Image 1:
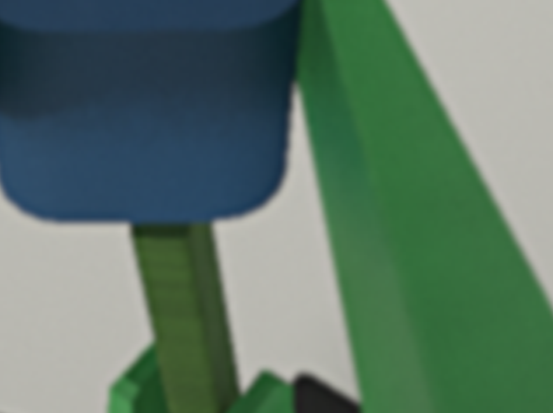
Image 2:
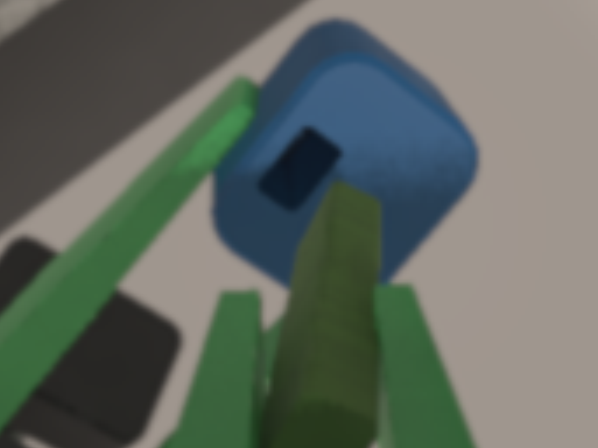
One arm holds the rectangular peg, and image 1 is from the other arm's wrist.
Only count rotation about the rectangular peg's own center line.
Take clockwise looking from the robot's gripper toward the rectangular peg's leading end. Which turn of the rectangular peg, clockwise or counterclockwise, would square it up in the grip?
counterclockwise

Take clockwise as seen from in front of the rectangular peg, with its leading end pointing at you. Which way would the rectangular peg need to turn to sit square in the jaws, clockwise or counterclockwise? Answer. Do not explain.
clockwise

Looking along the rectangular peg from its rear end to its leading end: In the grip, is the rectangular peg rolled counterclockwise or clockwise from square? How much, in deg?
28° clockwise
